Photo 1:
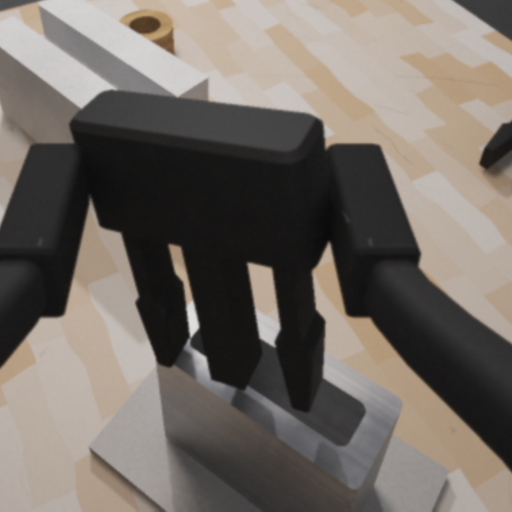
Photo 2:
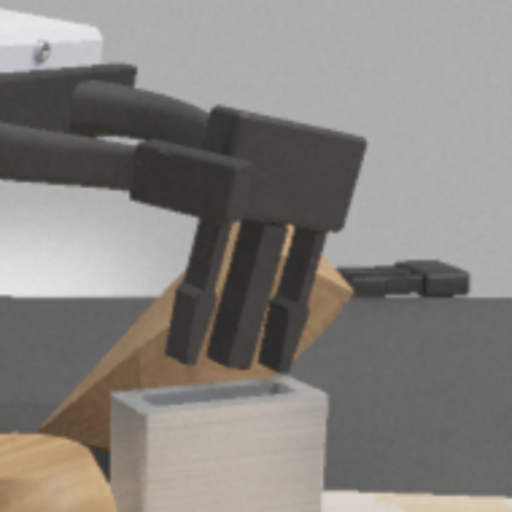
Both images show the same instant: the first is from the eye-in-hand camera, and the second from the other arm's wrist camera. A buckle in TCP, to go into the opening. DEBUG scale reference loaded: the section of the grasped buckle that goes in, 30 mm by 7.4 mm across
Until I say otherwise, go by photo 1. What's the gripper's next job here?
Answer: Swing the buckle's upper end 9 deg right and 9 deg closer to the camera, pivoting on its tip. Roll it 11 deg clockwise, as seen from its upper end. Move the buckle 0.60 cm right and 0.22 cm farther from the camera. Then guide it straight in.
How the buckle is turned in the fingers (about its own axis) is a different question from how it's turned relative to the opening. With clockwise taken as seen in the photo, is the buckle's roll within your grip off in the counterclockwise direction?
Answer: No
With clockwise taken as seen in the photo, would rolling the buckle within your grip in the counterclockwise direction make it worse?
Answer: No
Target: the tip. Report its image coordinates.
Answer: (237, 368)
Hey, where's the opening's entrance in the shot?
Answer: (273, 374)
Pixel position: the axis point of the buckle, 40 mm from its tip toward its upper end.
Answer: (198, 172)
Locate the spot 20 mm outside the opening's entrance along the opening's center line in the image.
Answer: (280, 307)
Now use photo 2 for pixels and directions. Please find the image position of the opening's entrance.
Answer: (218, 394)
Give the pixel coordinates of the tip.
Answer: (227, 364)
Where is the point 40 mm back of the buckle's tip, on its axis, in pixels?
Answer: (280, 166)
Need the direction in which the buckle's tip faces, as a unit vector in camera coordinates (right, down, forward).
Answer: [-0.21, 0.94, 0.28]
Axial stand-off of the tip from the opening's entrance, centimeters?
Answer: 0.46 cm
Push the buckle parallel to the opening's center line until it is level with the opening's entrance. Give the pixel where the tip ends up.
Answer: (226, 386)
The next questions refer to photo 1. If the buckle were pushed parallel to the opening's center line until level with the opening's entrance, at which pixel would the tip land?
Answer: (237, 382)
